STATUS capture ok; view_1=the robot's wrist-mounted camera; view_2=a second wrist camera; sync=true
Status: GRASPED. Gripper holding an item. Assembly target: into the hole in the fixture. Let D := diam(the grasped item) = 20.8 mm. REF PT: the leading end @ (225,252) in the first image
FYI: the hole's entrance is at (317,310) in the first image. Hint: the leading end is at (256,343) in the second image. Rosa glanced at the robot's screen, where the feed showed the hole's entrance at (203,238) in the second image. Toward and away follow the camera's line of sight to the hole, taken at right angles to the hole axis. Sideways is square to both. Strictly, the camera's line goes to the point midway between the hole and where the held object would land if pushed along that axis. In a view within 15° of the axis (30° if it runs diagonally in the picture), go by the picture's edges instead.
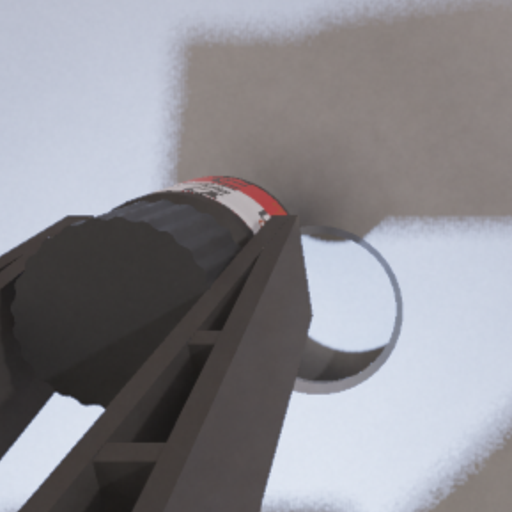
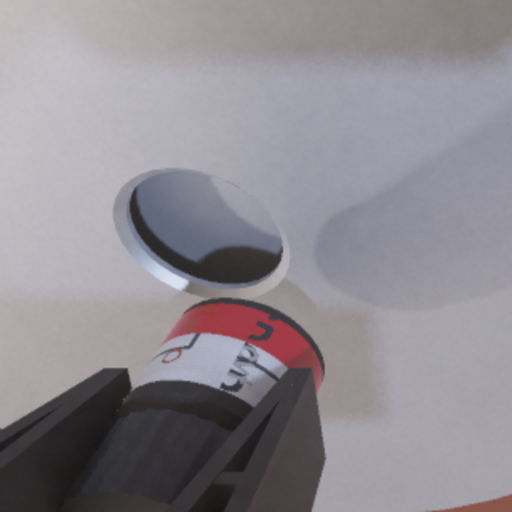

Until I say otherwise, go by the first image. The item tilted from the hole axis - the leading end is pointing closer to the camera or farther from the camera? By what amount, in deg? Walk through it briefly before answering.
If it were straight, the item would be seen about 23° from end-on
It's seen about 20° from end-on
Its tail end leans 23 - 20 = 3° closer to the camera, so its leading end points farther from the camera
=> 3 degrees farther
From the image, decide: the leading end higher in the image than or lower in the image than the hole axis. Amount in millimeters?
12.9 mm higher
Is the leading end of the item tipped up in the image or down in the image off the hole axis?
Up
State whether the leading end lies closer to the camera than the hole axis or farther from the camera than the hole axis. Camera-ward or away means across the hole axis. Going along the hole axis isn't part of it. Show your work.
The first image: leading end at (225,252), hole at (317,310)
The second image: leading end at (256,343), hole at (203,238)
Let g be the gap along the axis, d the offset away from the first image's camera, and s the offset downward in the first image
s ≈ -12.9 mm
In the first image it looks 5.3 mm out along the axis: 0.35 g + 0.93 d + 0.11 s = 5.3
In the second image it looks 10.0 mm out along the axis: 0.72 g - 0.62 d - 0.3 s = 10.0
Solving: g = 11.1 mm, d = 3.0 mm
=> Farther
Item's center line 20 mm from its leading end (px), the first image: (167,284)
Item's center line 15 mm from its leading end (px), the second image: (212,422)
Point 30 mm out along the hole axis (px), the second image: (113,395)
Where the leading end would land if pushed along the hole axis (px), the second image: (280,291)
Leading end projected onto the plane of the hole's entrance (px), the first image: (256,240)
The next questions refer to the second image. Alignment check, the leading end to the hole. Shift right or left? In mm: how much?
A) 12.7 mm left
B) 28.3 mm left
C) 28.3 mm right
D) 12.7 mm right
A
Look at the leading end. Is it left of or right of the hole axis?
Right
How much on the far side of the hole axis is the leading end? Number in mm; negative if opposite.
3.6
